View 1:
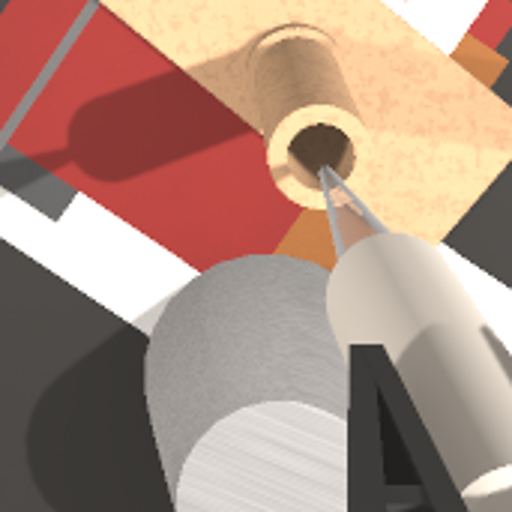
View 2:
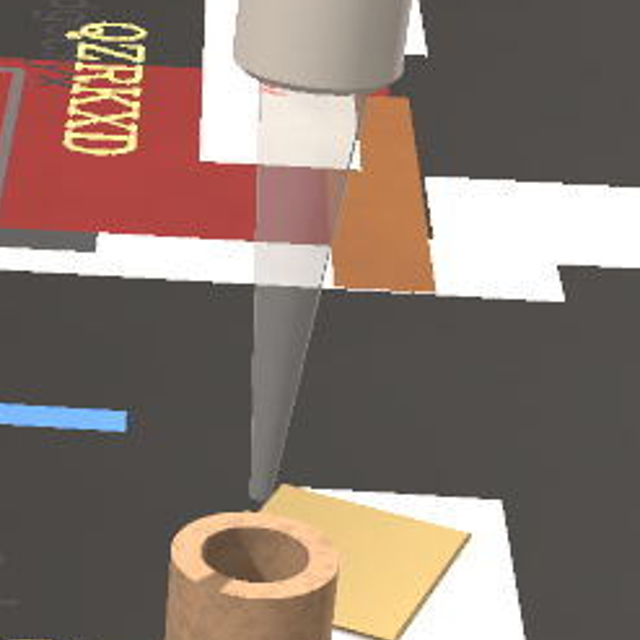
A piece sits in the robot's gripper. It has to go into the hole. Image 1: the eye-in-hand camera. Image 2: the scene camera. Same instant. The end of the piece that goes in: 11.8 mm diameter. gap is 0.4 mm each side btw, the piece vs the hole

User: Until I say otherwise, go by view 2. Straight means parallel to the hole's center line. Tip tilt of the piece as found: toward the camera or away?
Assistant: As found, the tip is tilted 4° toward the camera.
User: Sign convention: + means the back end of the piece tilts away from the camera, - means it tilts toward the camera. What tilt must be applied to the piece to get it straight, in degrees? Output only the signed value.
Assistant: -4
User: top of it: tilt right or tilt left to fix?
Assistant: left
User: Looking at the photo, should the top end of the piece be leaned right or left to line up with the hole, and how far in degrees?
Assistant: Left, 2°
